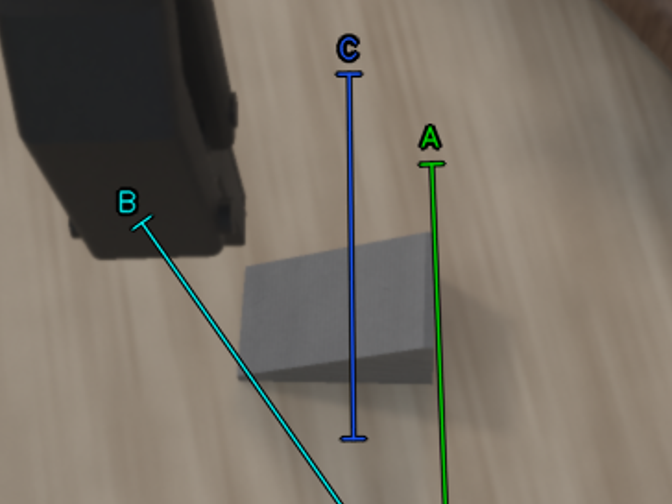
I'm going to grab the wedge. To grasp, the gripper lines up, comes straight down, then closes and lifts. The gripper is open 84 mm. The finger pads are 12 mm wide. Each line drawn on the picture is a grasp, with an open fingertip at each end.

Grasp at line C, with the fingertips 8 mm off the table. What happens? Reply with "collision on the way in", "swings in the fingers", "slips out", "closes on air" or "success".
success
